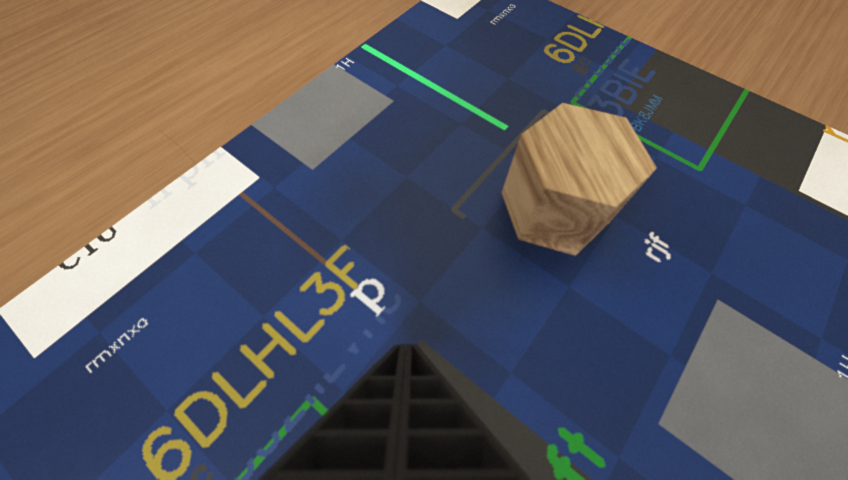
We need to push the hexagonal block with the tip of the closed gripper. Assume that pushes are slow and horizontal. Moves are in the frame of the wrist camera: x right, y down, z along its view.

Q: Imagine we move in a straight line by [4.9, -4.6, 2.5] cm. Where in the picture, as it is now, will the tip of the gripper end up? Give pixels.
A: [552, 210]

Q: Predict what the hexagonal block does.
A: It slides along with almost no turn.
